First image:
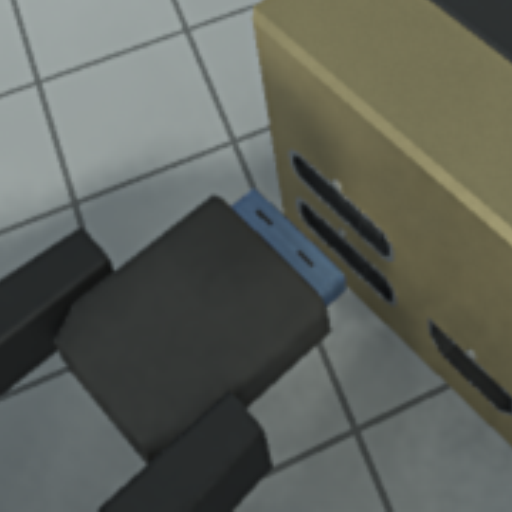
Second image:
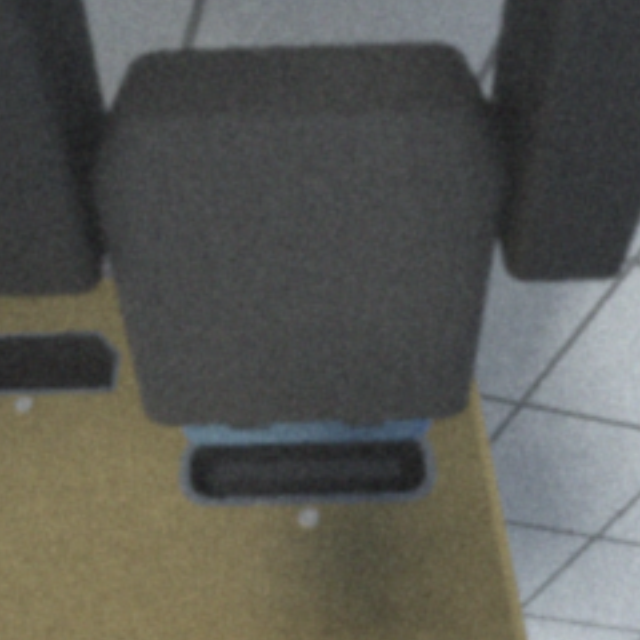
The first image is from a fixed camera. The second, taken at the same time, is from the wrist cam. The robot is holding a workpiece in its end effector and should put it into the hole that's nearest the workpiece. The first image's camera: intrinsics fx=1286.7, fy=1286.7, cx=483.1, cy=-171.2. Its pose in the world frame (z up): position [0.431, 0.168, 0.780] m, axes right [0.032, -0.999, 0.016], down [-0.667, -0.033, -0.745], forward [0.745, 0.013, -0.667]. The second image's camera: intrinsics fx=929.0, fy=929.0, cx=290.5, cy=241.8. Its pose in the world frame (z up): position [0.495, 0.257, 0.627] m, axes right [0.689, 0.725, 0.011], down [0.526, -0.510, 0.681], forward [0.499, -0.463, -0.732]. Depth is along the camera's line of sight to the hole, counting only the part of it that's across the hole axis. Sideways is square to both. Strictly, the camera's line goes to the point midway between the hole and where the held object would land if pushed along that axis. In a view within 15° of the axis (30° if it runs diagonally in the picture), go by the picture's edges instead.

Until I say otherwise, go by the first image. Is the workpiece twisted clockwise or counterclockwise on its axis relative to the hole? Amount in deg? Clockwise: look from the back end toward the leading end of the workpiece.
0 degrees
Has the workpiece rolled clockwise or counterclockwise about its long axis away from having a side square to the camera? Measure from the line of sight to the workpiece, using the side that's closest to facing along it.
Counterclockwise
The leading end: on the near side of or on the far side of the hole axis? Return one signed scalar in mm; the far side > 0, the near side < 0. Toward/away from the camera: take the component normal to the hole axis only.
0
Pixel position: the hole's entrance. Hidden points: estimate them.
(340, 204)
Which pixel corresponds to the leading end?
(298, 238)
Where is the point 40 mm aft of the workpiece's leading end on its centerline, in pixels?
(113, 394)
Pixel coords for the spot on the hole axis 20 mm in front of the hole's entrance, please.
(255, 275)
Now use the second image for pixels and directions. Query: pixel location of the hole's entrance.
(307, 465)
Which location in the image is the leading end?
(306, 414)
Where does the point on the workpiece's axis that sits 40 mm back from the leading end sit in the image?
(297, 102)
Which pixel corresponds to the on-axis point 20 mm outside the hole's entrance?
(304, 351)
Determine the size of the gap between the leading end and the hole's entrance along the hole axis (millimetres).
10 mm
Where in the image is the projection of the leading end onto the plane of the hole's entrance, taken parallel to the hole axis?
(307, 467)
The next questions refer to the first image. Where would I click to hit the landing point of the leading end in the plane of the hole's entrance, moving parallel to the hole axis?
(339, 203)
